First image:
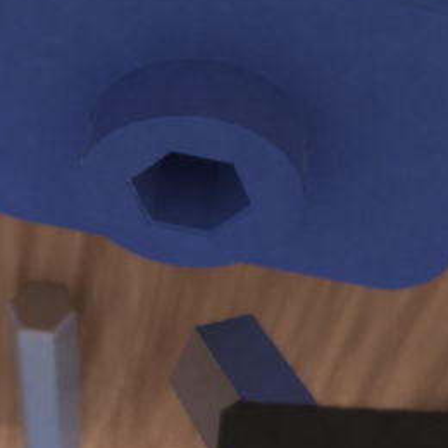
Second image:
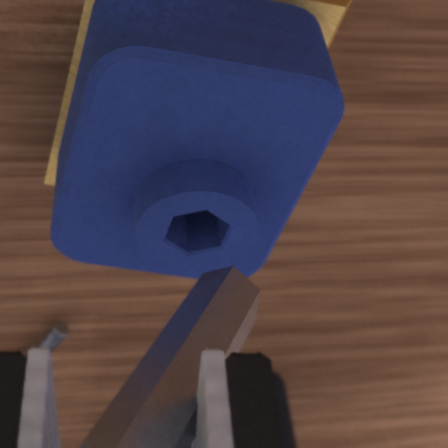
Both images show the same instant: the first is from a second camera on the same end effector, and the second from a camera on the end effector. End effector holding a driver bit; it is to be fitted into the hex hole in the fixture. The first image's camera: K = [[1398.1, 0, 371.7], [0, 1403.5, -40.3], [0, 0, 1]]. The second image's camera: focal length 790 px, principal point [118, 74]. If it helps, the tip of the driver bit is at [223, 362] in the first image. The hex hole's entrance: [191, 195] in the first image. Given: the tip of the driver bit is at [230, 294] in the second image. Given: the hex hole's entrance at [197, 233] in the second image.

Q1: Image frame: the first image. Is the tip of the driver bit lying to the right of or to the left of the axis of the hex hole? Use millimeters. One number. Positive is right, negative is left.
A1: 3.4

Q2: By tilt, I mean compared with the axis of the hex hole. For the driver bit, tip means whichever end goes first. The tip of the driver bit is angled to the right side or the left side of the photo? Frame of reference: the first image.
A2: It is angled to the left side.

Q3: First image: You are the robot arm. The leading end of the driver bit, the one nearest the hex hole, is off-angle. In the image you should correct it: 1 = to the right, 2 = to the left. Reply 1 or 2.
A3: 1

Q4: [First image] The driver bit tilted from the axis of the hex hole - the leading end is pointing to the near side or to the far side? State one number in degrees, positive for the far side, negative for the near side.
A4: 27

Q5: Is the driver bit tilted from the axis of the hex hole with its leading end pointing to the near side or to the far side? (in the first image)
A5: far side

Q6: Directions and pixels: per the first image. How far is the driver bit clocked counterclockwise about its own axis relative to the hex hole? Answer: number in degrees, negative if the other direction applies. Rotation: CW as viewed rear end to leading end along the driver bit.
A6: 12

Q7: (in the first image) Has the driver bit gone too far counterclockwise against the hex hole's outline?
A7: Yes

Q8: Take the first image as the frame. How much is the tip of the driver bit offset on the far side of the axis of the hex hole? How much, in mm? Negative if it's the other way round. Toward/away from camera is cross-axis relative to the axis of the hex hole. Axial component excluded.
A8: 2.4

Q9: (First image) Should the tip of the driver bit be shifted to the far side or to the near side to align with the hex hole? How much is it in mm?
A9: 2.4 mm to the near side
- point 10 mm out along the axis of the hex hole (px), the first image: [173, 318]
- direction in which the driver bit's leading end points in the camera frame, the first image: [-0.42, -0.24, 0.88]
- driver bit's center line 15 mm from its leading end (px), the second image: [185, 368]
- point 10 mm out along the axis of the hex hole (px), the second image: [203, 303]
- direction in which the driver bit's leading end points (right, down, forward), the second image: [0.41, -0.21, 0.89]
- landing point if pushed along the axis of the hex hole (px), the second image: [221, 216]
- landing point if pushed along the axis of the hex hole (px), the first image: [238, 224]
